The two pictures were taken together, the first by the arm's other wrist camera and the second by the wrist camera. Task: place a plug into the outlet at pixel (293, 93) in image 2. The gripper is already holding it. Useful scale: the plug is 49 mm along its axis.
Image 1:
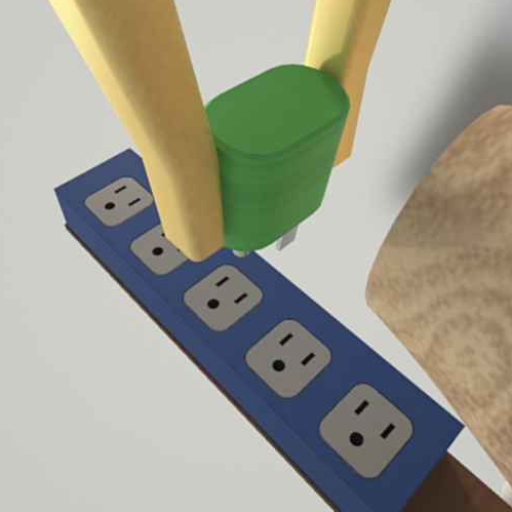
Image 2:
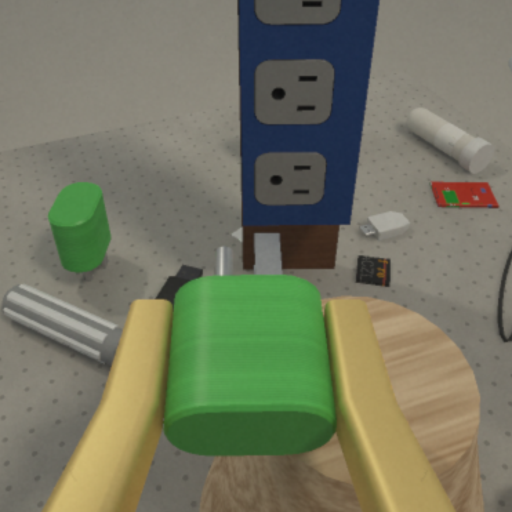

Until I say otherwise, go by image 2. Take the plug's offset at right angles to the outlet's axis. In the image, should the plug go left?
No
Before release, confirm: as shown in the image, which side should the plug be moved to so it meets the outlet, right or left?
Right
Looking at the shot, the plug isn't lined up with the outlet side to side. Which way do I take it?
Right
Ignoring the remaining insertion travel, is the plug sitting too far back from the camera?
No.
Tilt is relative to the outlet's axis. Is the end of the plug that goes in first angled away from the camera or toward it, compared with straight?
toward
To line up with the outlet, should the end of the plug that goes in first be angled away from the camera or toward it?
away
